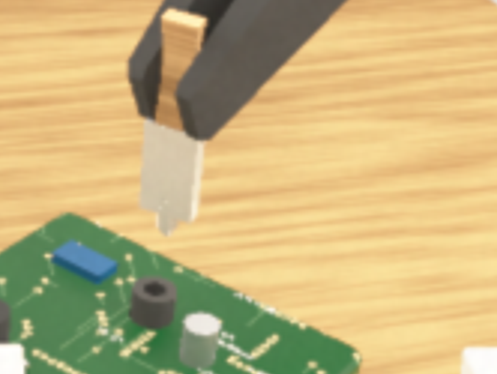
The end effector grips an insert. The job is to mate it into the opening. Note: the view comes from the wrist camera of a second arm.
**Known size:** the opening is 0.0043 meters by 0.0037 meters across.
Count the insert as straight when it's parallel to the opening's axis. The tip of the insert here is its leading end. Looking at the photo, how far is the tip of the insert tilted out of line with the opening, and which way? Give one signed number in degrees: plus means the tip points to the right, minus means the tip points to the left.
2.6°

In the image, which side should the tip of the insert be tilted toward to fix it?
Left

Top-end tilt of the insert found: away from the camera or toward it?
The top end is tilted 5.3° toward the camera.

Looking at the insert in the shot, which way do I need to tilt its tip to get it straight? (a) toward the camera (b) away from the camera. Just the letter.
a

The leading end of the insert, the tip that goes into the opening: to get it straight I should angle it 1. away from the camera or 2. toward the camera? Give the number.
2
